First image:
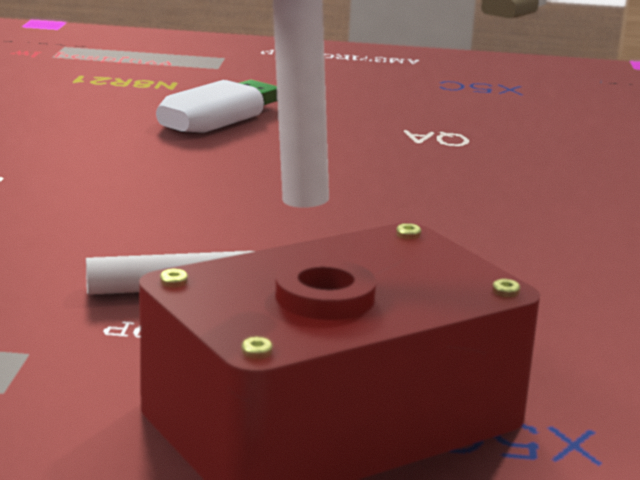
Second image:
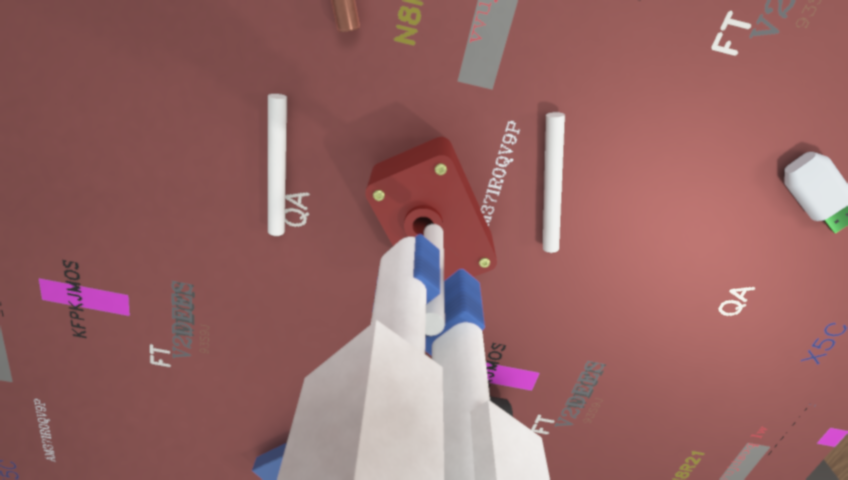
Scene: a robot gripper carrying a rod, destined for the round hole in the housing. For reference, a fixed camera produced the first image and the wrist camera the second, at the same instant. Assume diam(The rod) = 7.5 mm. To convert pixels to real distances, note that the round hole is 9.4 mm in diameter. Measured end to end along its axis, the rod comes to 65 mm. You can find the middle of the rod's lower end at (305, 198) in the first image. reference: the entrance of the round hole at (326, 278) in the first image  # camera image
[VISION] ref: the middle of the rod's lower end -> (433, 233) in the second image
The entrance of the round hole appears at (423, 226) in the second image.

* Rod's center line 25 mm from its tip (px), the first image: (299, 47)
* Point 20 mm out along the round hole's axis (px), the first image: (332, 161)
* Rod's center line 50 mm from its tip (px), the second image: (431, 297)
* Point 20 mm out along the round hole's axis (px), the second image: (422, 250)
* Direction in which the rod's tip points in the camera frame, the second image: [0.03, -0.41, 0.91]
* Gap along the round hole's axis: 12.1 mm
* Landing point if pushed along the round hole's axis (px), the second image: (433, 219)
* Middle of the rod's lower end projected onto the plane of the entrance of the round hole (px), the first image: (302, 267)

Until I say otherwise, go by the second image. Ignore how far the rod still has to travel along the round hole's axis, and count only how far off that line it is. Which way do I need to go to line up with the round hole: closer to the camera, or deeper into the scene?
Deeper into the scene.

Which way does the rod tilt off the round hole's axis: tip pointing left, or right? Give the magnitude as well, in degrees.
Right, 0.4°

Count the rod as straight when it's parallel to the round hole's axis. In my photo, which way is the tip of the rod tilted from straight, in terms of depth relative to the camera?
Away from the camera
